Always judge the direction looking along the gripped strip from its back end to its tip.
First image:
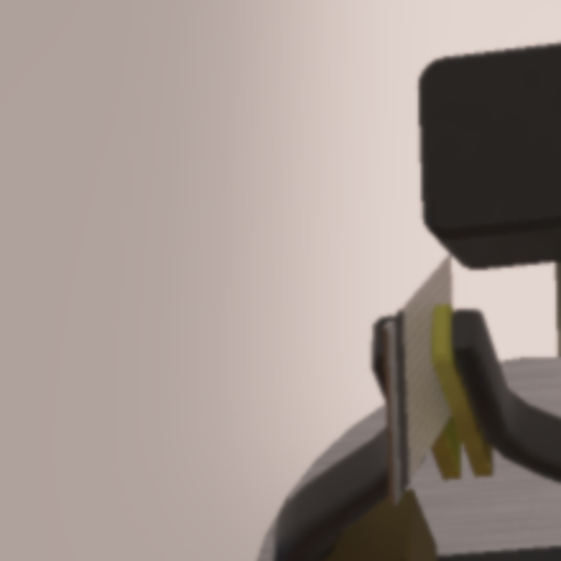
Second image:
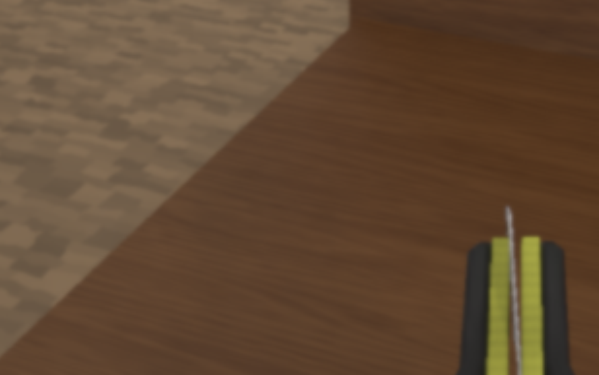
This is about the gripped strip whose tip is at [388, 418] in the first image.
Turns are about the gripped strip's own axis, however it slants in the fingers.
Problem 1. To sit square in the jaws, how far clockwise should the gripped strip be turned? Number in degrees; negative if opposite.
5
